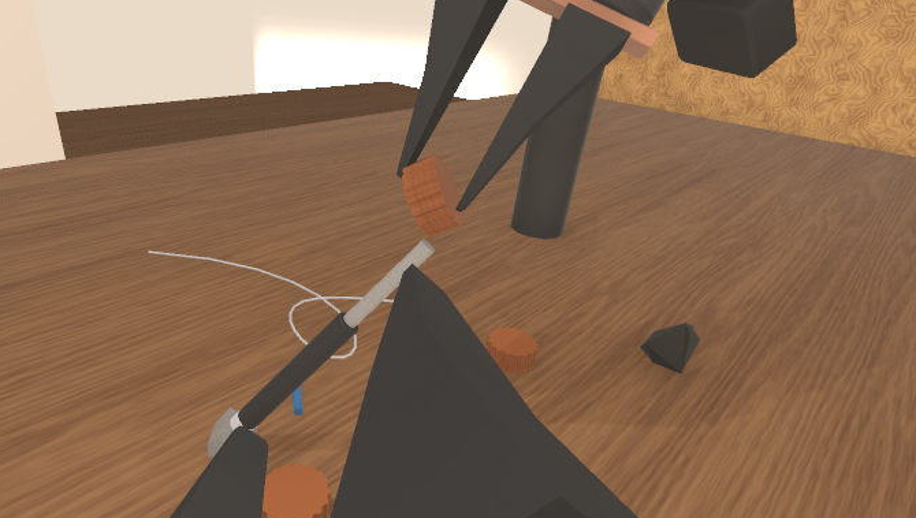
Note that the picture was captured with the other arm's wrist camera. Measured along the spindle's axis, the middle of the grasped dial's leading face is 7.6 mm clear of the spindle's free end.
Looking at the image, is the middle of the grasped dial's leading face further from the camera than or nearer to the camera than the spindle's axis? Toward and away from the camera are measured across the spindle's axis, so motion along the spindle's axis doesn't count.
further

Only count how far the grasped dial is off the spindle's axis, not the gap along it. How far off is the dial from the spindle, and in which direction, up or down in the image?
17.2 mm up

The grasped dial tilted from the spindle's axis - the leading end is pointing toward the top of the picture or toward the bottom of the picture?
up

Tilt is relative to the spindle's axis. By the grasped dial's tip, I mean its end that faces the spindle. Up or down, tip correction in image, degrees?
Down 23°

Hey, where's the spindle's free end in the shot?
[428, 245]

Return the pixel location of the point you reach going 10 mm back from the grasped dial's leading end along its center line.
[438, 193]

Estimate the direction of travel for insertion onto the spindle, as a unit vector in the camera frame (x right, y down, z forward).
[-0.67, 0.66, 0.35]

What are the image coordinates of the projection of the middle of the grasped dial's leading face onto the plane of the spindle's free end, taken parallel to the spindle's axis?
[407, 213]
